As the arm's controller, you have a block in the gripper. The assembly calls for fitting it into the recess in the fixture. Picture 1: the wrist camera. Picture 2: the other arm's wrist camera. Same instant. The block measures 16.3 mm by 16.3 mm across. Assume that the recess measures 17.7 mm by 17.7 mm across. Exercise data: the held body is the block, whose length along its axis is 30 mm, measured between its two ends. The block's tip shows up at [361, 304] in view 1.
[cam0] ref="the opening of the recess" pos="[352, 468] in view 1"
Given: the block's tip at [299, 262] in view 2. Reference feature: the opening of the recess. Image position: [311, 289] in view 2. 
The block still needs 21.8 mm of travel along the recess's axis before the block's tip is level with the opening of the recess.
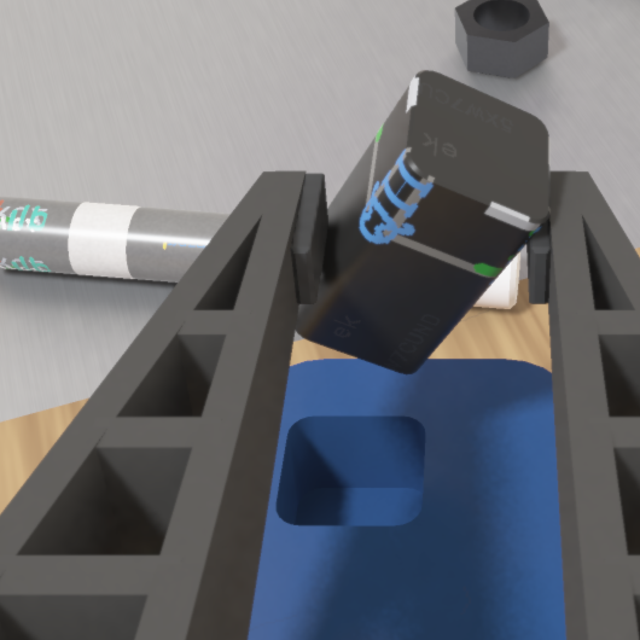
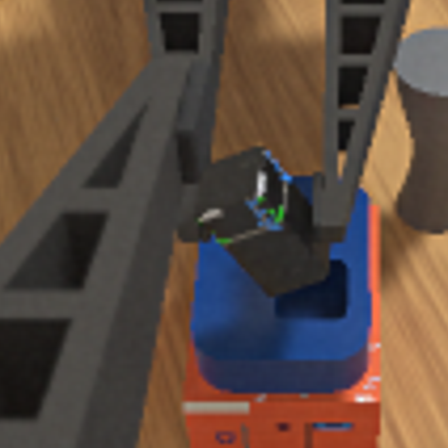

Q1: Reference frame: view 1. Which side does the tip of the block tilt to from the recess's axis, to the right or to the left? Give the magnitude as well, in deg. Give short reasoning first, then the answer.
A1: Tip at [361, 304]
20 mm back along its center line: [439, 200]
If it were straight, that would be at [350, 164]
The difference has a component of 85.0 px to the right
At about 9.32 px/mm, that's 85.0 / 9.32 = 9.1 mm
Its tail end leans asin(9.1 / 20) = 27° that way, so its tip points to the left
Final answer: Left, 27°

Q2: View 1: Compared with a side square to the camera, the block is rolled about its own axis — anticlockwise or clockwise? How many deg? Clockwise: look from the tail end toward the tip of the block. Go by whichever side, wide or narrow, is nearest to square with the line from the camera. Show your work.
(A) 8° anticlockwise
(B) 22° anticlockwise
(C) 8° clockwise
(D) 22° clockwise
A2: Across its tip, its midline runs from [297, 280] to [423, 326]
Square to the camera, that would run from [305, 262] to [416, 345]
So it's rolled about 22° anticlockwise
Final answer: B

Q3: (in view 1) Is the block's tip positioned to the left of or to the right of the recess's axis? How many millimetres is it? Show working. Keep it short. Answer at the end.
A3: Tip at [361, 304], recess at [352, 468]
Gap along the axis ≈ 21.8 mm
Pushed straight in, it lands at [371, 431]
Its miss has a component of 22.1 px to the right
Scale that way ≈ 7.96 px/mm
Offset = 22.1 / 7.96 = 2.8 mm
Final answer: Right, 2.8 mm

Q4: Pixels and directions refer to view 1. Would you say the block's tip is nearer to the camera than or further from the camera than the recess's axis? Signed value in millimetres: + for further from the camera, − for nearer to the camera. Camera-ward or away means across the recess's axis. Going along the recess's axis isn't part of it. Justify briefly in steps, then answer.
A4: View 1: tip at [361, 304], recess at [352, 468]
View 2: tip at [299, 262], recess at [311, 289]
Let g be the gap along the axis, d the offset away from view 1's camera, and s the offset to the right in view 1
s ≈ 2.8 mm
In view 1 it looks 18.8 mm out along the axis: 0.66 g + 0.75 d - 0.01 s = 18.8
In view 2 it looks 6.2 mm out along the axis: 0.52 g - 0.85 d - 0.07 s = 6.2
Solving: g = 21.9 mm, d = 5.9 mm
Final answer: 5.9

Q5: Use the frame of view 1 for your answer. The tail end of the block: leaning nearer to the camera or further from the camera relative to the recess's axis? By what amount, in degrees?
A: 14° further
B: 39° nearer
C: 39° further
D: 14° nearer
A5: D

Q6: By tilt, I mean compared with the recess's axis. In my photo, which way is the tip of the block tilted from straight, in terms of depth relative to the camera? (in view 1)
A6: Away from the camera
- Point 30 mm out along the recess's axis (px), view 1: [335, 285]
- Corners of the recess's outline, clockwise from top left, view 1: [290, 415], [426, 415], [421, 525], [272, 525]
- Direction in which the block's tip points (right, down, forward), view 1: [-0.48, 0.59, 0.65]
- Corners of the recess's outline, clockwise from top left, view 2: [276, 258], [348, 258], [347, 320], [273, 320]
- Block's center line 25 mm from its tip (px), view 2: [241, 193]
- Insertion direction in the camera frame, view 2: [-0.03, 0.64, 0.77]
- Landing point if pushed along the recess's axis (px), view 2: [302, 311]
